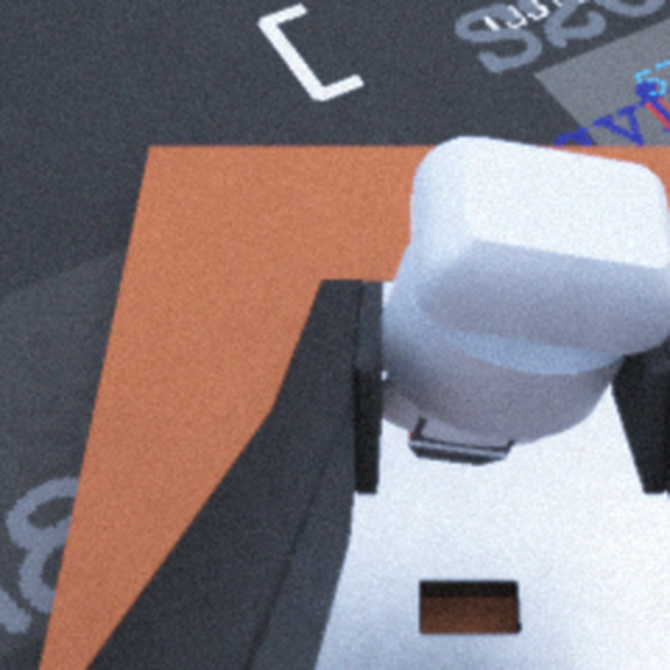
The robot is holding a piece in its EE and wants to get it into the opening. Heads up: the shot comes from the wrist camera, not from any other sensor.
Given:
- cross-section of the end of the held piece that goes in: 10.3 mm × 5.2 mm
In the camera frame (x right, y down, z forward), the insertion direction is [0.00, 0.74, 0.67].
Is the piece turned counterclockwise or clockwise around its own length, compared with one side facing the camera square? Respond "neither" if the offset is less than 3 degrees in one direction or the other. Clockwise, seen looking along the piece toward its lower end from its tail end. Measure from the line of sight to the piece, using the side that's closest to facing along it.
counterclockwise
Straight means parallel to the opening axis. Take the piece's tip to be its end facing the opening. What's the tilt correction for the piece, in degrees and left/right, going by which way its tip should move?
14° right
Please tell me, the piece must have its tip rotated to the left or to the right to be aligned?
To the right.
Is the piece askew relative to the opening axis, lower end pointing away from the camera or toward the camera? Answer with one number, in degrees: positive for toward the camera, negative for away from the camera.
1
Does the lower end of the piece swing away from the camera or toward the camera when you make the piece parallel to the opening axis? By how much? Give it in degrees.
1 degree away
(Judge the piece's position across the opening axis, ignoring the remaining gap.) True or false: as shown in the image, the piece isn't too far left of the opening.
False
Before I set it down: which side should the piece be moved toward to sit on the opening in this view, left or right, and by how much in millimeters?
Right, 3 millimeters
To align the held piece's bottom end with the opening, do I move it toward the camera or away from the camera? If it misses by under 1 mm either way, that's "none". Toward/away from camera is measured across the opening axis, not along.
toward
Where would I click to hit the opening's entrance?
[469, 606]
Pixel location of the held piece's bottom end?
[448, 448]
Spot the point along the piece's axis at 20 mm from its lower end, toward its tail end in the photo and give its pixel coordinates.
[501, 334]
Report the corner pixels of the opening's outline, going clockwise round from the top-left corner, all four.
[420, 581], [516, 581], [519, 632], [420, 632]
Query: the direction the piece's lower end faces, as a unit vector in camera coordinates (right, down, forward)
[-0.24, 0.73, 0.64]
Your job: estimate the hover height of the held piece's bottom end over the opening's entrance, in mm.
25
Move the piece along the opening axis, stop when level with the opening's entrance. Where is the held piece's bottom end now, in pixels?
[445, 561]
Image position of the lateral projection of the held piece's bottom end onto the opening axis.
[475, 495]
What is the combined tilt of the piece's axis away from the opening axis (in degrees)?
14
